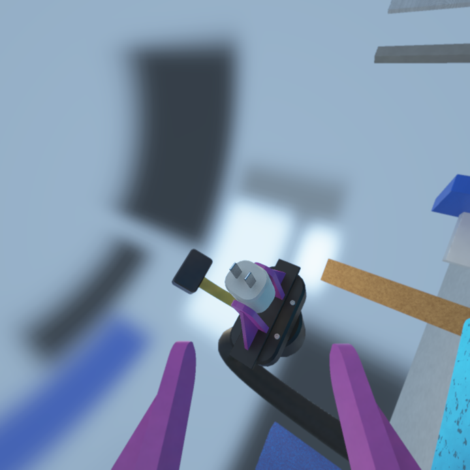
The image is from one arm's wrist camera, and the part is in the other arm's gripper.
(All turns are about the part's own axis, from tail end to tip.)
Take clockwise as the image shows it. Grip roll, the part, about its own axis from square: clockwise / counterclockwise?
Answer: clockwise
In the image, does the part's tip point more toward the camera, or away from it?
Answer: toward
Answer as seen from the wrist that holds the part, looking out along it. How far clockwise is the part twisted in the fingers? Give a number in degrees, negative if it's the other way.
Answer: -8
